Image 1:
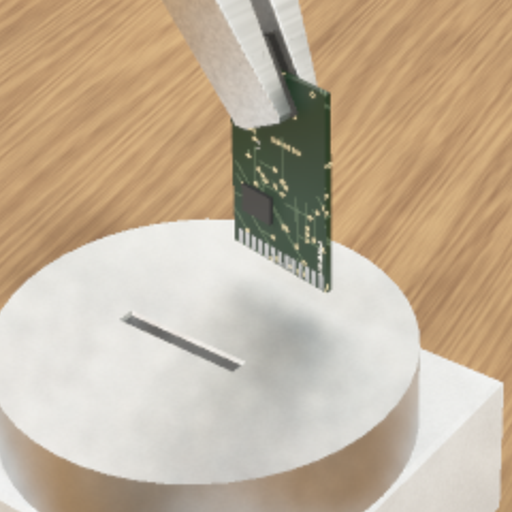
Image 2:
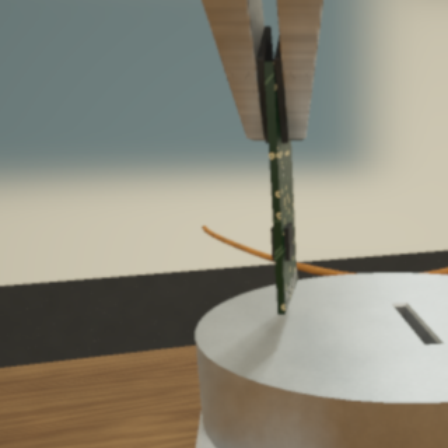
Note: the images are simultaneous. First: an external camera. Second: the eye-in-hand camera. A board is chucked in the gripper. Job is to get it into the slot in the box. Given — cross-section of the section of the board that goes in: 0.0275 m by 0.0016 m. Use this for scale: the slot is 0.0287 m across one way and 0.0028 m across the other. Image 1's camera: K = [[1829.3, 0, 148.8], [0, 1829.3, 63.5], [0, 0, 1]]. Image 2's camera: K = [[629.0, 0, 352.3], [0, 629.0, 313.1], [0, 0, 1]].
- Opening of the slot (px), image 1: [180, 340]
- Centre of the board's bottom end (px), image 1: [282, 265]
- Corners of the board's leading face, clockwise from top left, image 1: [234, 240], [240, 237], [331, 290], [326, 294]
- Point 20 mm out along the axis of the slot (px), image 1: [175, 259]
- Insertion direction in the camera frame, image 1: [0.06, 0.88, 0.47]
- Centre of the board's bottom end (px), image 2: [288, 297]
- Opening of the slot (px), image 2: [414, 321]
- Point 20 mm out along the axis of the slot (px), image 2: [416, 230]
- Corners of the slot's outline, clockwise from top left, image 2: [393, 304], [405, 303], [440, 342], [426, 343]
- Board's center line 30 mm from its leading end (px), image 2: [281, 155]
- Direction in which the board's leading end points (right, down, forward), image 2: [0.02, 0.96, 0.28]
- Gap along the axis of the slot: 5.4 mm
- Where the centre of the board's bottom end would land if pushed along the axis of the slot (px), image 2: [289, 320]
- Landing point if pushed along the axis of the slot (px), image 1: [283, 286]
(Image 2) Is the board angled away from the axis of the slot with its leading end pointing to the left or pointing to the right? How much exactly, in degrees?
Right, 1°
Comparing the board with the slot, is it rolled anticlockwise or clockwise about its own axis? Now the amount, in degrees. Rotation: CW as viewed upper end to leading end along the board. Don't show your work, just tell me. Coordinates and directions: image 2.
Clockwise, 9°
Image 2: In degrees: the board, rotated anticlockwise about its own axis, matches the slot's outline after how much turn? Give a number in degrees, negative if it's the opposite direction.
9
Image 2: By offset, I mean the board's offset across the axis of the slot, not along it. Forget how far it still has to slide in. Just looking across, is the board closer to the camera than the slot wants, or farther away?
farther away
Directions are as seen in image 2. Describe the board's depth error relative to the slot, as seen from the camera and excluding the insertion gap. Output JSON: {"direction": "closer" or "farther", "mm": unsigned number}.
{"direction": "farther", "mm": 1.4}
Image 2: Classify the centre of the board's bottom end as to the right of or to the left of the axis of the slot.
Left
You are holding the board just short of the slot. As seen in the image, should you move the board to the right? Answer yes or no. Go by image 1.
No
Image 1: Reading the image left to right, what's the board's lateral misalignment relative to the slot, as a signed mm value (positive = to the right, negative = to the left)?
+21.7 mm
